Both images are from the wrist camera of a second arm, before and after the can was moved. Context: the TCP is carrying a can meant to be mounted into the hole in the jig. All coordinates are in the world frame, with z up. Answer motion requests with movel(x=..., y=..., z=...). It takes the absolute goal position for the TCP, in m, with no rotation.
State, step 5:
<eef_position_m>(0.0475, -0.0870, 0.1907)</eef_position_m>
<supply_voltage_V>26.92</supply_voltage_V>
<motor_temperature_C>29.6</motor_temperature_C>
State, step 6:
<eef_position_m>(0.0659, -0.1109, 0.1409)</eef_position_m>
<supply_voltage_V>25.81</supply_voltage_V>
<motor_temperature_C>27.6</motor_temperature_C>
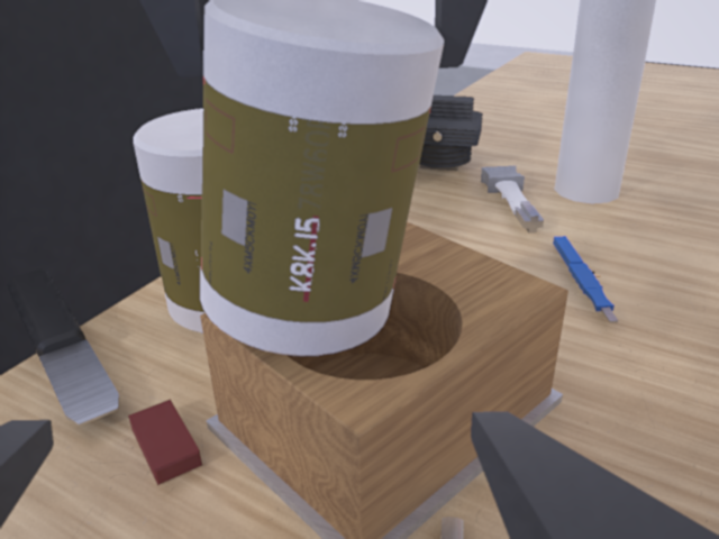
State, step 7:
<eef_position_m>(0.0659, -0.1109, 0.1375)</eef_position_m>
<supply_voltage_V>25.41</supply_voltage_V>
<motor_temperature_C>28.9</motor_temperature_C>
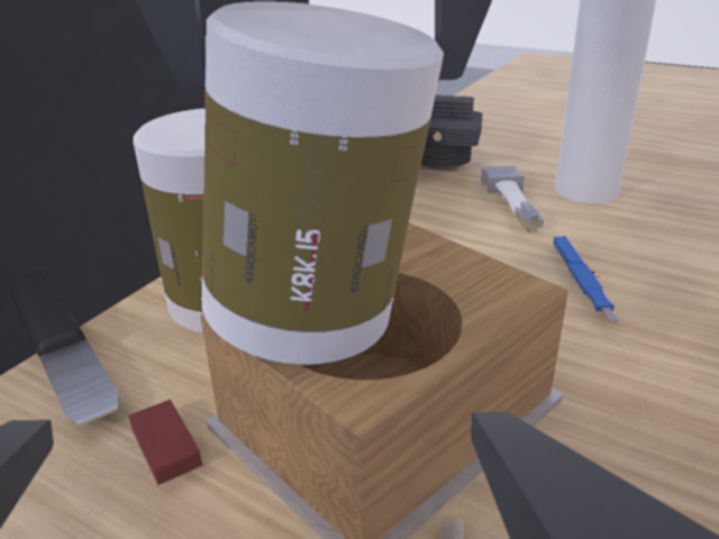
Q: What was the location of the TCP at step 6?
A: (0.0659, -0.1109, 0.1409)
